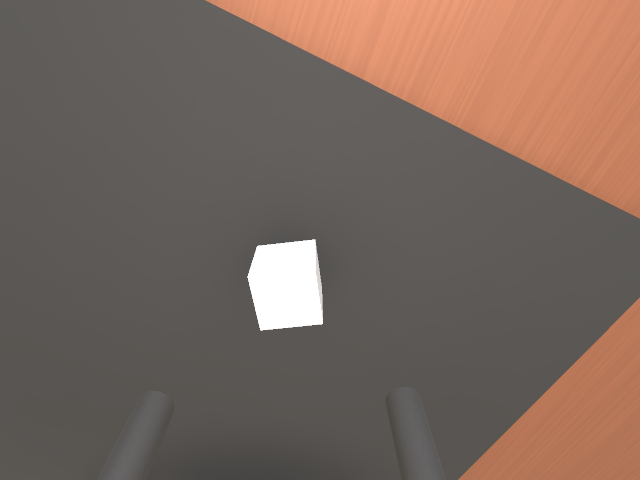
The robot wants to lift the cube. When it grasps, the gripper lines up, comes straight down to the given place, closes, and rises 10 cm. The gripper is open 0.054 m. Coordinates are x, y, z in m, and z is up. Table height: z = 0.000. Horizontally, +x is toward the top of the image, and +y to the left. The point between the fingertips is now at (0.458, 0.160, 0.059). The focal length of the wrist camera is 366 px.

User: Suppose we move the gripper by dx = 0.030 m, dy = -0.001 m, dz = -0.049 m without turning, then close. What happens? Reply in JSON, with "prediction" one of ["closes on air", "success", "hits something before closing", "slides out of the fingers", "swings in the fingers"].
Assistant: {"prediction": "closes on air"}

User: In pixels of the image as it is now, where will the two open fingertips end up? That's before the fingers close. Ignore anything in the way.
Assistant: (211, 221) and (369, 219)

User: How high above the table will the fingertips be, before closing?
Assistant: 0.010 m

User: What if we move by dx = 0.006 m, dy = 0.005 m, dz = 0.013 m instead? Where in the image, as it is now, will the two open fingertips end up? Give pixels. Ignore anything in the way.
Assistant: (127, 430) and (375, 426)
